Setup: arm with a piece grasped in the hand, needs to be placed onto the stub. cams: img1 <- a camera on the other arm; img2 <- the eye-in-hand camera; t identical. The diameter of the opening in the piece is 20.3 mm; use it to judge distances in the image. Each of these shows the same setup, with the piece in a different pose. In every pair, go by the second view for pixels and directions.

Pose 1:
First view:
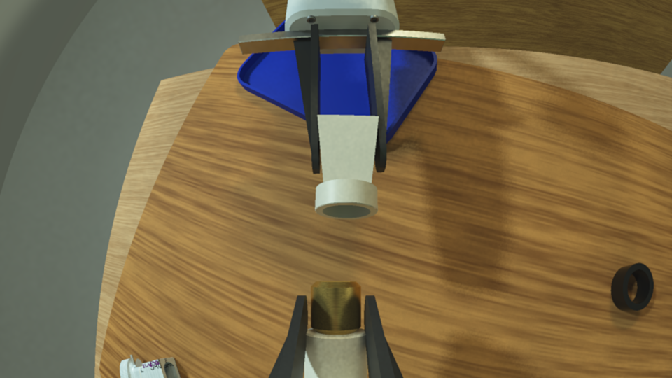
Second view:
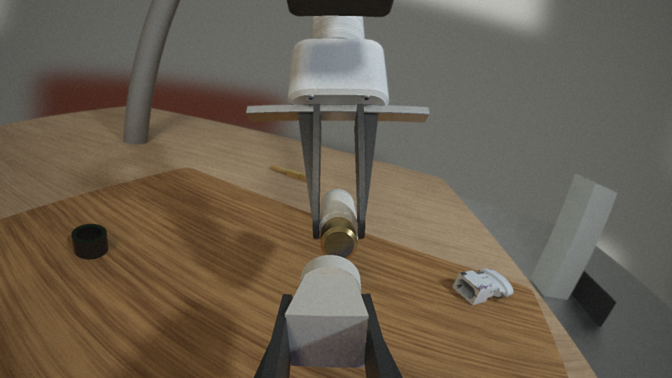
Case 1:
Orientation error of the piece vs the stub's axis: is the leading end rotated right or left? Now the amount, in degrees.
right, 1°

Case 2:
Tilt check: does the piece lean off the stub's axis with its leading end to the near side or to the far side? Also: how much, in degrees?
near side, 4°

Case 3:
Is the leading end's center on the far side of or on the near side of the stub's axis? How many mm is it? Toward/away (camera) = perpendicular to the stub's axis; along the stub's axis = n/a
far side, 4.3 mm
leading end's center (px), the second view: (330, 280)

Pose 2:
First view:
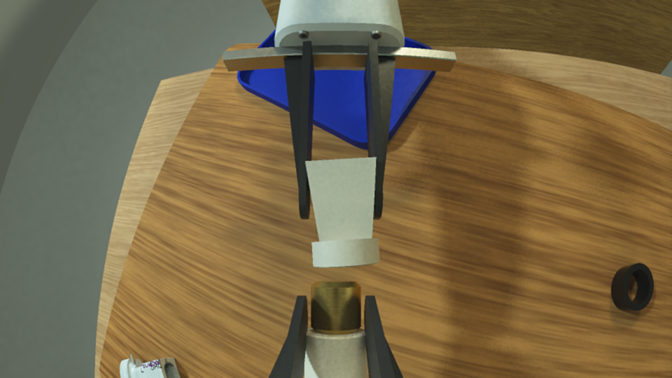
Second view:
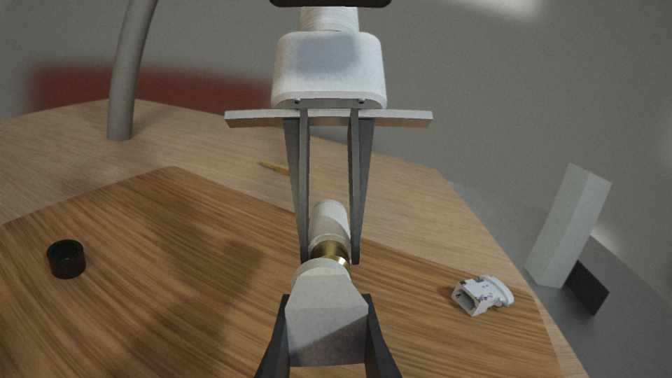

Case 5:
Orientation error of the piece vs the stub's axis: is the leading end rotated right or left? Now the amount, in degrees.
left, 4°

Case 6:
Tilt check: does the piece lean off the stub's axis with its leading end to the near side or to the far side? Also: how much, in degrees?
far side, 5°

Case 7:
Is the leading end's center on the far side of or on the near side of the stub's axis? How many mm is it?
far side, 0.5 mm
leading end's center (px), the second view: (321, 284)

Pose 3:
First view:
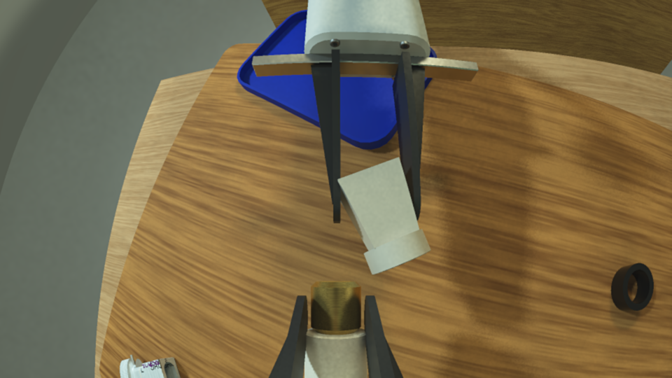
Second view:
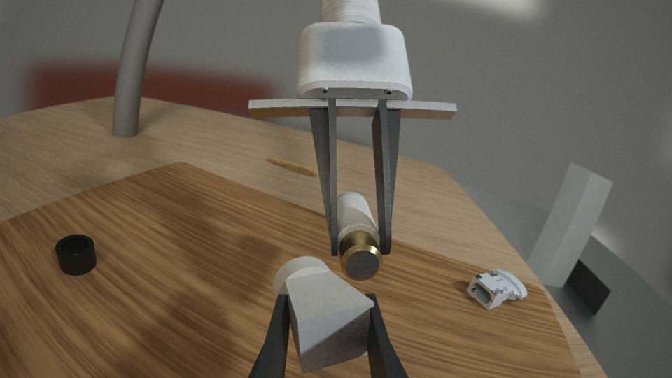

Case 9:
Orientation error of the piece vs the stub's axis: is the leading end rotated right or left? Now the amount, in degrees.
left, 21°

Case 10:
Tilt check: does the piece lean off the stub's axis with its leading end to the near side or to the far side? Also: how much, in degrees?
near side, 1°

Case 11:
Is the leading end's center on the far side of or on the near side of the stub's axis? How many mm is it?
far side, 3.2 mm
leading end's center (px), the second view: (302, 282)

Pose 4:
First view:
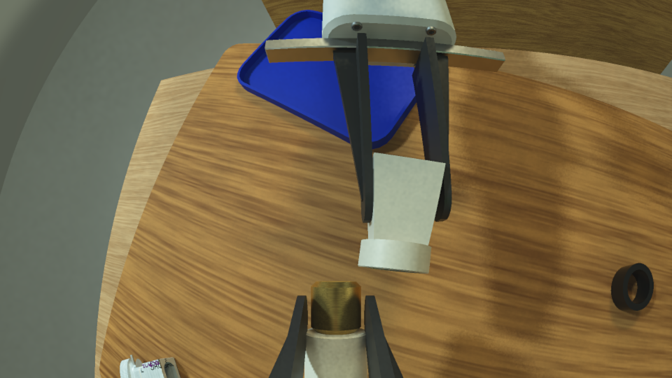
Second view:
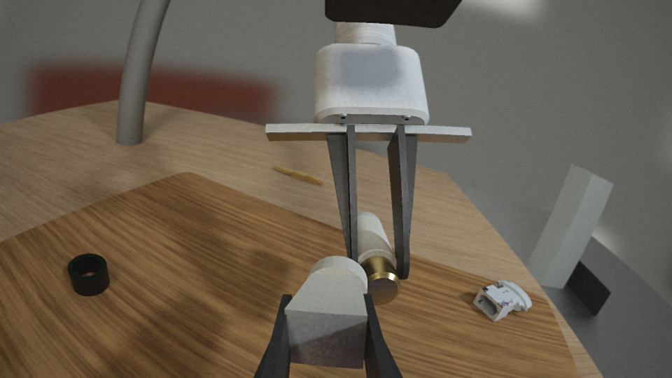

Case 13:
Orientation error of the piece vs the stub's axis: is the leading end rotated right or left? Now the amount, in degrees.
right, 8°

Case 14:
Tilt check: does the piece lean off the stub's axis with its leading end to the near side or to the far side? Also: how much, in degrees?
far side, 2°

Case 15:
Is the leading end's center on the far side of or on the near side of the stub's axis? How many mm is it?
near side, 13.0 mm
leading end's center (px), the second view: (337, 281)

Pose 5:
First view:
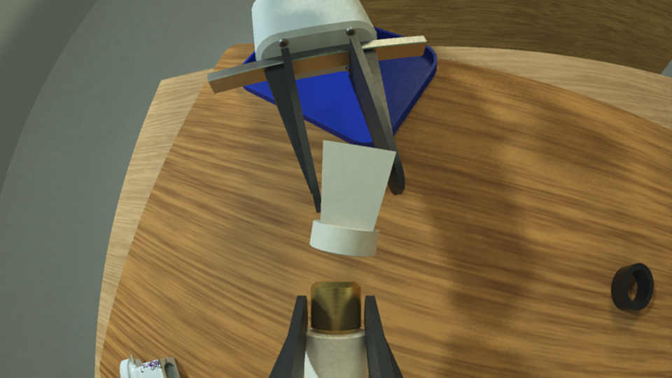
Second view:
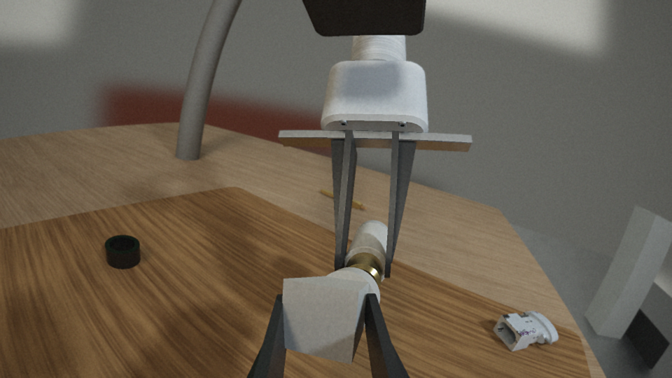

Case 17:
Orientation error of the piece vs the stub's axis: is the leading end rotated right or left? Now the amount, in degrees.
right, 12°

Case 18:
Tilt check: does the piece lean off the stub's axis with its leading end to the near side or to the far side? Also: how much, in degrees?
far side, 12°
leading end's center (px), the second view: (351, 295)

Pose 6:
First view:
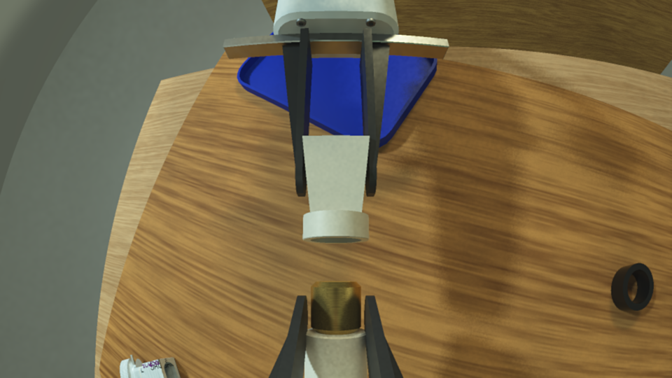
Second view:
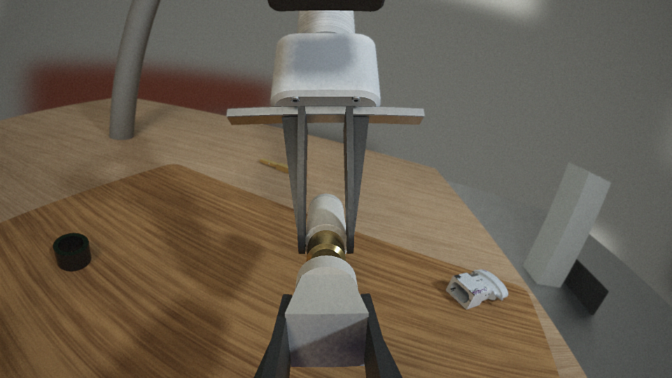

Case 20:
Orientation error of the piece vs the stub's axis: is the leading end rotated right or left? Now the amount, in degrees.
0°

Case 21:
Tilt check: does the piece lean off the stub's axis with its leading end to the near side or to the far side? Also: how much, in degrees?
0°

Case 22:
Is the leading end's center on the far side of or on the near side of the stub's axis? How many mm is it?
0.0 mm
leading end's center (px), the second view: (326, 281)
